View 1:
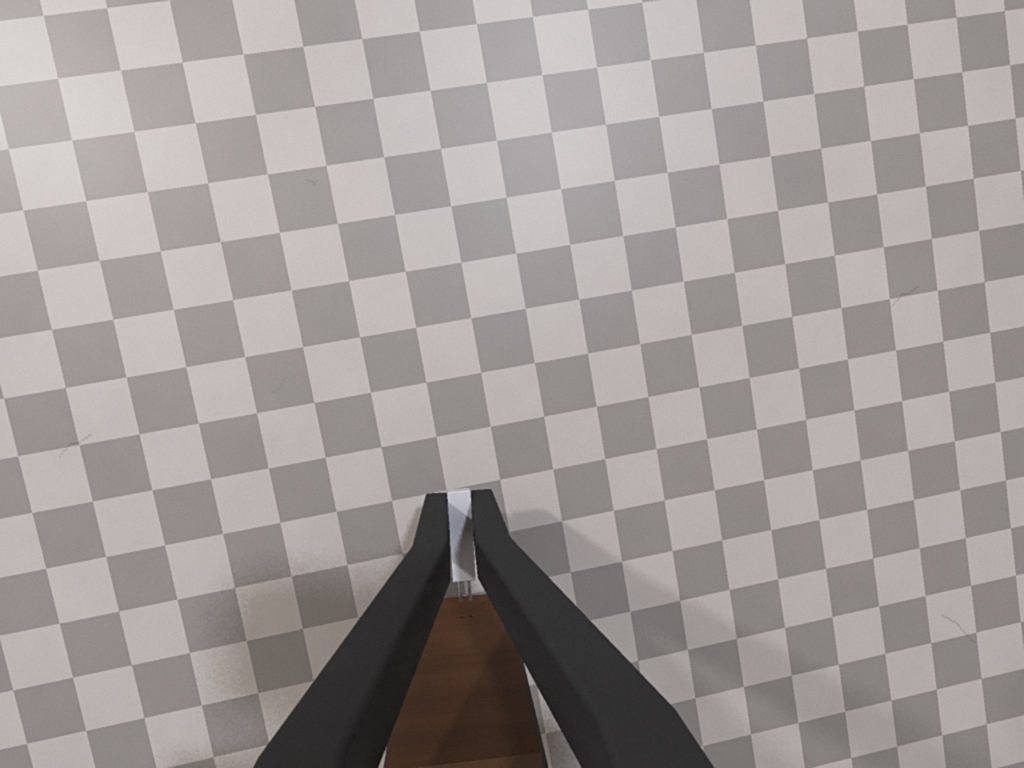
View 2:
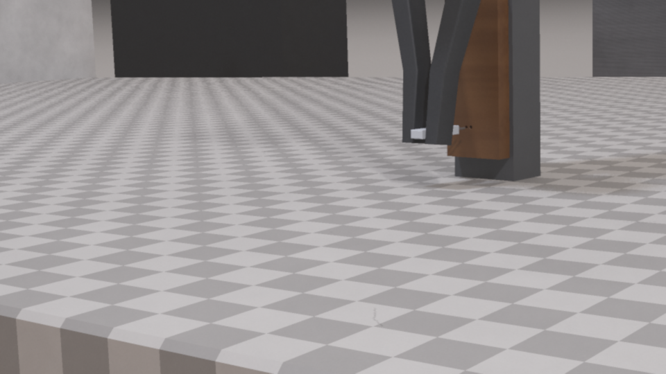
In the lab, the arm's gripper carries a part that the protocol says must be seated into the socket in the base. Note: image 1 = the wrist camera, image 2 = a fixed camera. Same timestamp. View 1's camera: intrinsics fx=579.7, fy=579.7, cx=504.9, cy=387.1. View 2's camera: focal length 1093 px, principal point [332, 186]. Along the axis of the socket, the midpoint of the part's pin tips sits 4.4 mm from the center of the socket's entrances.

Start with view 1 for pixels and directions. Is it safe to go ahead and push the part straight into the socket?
Yes. It's lined up and straight, so push it straight in.
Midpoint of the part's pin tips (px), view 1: [465, 600]
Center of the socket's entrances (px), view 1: [466, 616]
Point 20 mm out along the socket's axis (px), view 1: [462, 544]
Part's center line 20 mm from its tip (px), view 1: [461, 528]
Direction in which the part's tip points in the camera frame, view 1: [0.06, 1.00, 0.07]
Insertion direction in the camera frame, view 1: [0.05, 1.00, 0.07]
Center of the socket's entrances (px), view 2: [468, 127]
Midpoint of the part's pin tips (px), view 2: [462, 128]
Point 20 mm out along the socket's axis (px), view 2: [439, 131]
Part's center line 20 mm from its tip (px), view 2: [432, 132]
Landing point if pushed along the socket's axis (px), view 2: [468, 127]
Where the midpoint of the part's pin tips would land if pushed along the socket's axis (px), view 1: [466, 616]
